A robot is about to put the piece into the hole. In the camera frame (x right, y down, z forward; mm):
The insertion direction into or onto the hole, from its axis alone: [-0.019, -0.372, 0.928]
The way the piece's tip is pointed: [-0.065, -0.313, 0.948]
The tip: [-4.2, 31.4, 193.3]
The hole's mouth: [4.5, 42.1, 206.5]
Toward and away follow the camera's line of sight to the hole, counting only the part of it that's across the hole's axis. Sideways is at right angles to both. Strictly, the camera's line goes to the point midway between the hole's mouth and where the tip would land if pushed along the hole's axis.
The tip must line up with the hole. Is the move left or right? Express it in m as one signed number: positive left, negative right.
-0.008
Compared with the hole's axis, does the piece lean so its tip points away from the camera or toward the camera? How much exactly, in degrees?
3 deg away
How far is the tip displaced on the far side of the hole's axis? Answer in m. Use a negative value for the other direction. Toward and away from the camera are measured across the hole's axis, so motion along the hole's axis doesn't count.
-0.015
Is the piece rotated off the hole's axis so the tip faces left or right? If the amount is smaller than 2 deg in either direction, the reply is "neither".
left
